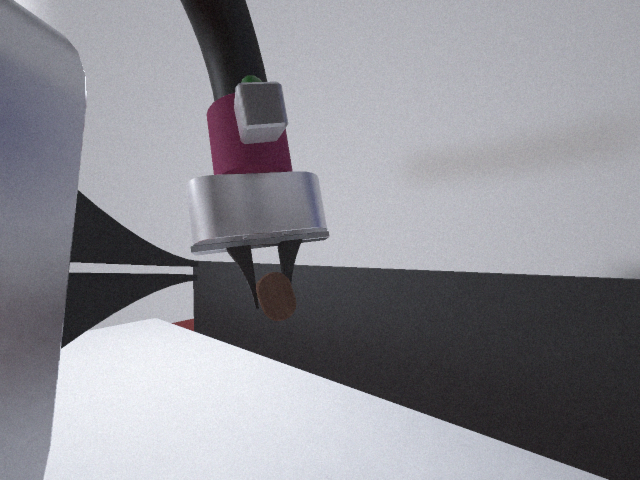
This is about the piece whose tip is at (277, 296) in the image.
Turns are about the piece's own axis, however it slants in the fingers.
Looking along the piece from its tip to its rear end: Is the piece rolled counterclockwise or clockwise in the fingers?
counterclockwise

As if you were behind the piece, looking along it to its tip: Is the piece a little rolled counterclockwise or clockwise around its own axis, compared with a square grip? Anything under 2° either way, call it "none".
clockwise

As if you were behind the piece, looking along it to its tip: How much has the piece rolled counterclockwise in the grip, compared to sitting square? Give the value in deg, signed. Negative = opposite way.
-10.0

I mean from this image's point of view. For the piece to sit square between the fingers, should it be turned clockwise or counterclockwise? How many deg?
10.0° clockwise

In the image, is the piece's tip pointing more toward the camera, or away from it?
toward
